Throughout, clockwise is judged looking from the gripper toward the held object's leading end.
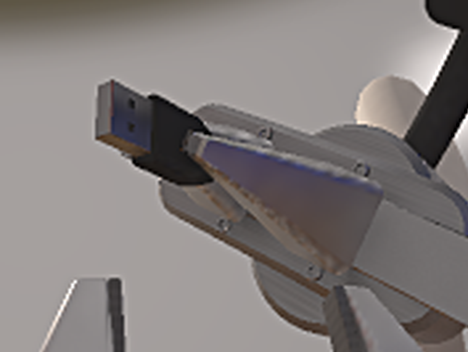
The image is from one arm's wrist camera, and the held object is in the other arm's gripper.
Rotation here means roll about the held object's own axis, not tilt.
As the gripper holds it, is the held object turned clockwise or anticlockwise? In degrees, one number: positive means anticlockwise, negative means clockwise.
-31
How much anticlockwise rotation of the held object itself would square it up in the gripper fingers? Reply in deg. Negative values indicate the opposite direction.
31
